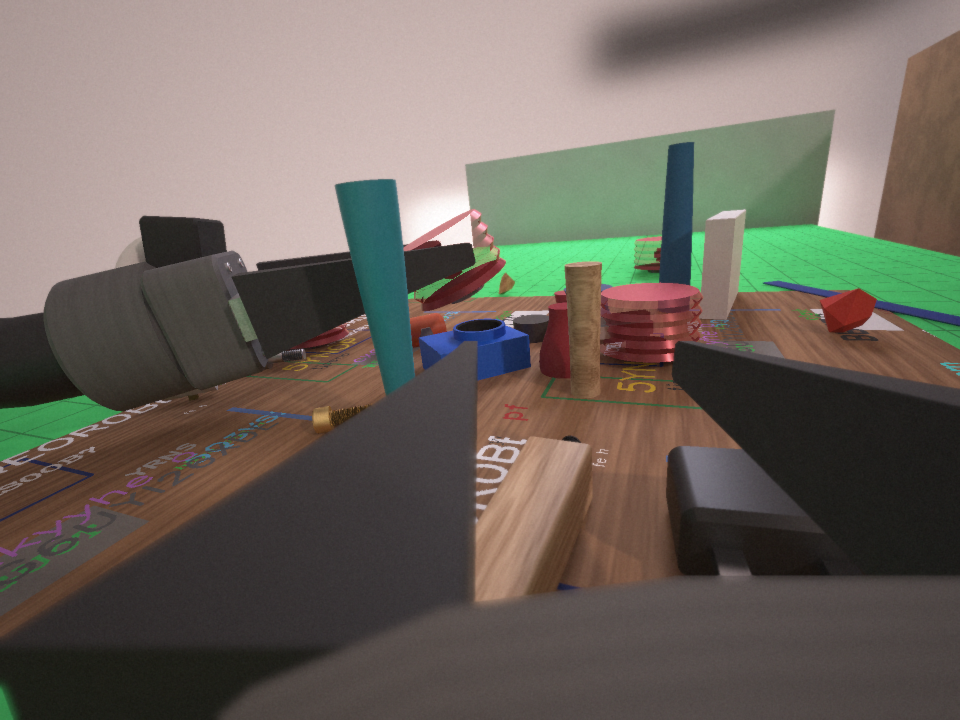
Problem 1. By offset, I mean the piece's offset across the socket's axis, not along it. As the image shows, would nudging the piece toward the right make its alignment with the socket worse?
No
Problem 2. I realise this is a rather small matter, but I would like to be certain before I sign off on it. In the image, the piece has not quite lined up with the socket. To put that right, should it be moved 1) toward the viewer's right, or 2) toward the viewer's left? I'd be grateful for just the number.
1
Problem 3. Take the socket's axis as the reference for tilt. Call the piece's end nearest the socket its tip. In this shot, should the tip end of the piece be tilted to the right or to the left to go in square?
It should be tilted to the left.
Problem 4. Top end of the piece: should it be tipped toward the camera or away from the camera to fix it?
away
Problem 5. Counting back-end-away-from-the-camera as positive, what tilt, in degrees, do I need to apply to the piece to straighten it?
5 degrees
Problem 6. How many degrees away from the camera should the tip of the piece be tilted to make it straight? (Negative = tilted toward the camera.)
-5°
